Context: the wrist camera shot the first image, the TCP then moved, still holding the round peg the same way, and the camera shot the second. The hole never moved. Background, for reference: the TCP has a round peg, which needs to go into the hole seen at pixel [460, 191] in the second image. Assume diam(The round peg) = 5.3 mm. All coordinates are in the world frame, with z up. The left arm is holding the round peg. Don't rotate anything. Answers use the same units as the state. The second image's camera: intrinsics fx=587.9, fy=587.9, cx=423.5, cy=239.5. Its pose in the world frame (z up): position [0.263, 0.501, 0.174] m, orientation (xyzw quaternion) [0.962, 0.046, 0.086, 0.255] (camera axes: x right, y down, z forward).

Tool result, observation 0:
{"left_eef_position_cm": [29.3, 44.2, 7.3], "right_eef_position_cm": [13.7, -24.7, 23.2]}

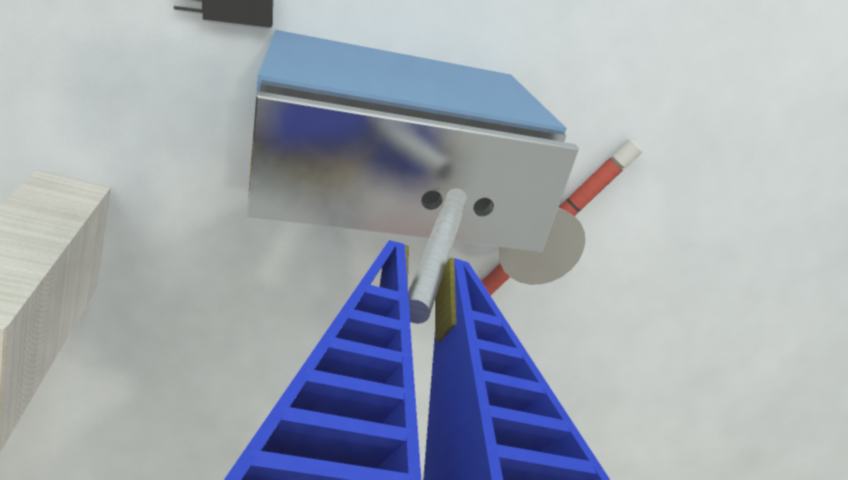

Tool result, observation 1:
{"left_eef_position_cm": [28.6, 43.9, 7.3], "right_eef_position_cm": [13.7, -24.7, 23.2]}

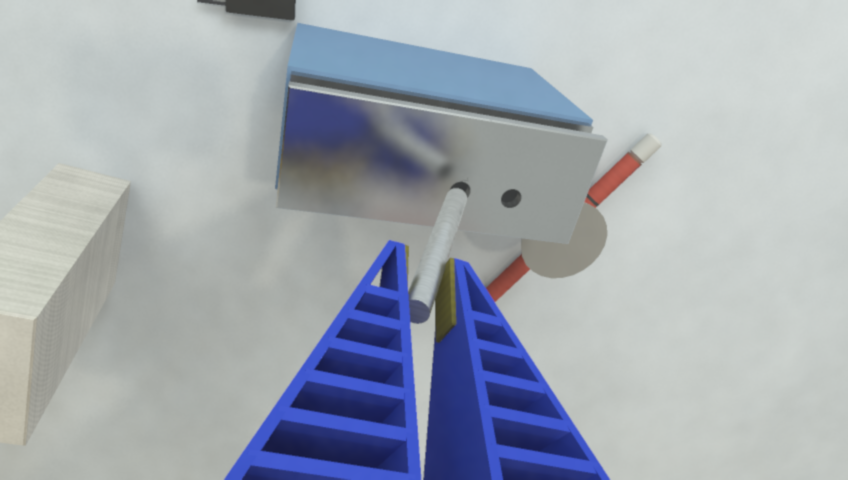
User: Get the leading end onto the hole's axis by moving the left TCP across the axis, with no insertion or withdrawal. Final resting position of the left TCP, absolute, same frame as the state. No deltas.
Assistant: [28.9, 43.7, 7.3]
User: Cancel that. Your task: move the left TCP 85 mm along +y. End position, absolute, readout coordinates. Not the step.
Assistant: [28.6, 52.4, 7.3]
